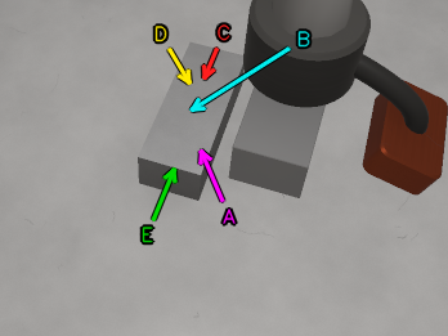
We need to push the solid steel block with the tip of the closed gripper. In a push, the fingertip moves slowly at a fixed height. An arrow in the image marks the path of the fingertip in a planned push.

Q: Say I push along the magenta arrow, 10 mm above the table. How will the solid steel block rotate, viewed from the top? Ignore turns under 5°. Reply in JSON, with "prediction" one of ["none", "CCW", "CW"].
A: {"prediction": "CW"}
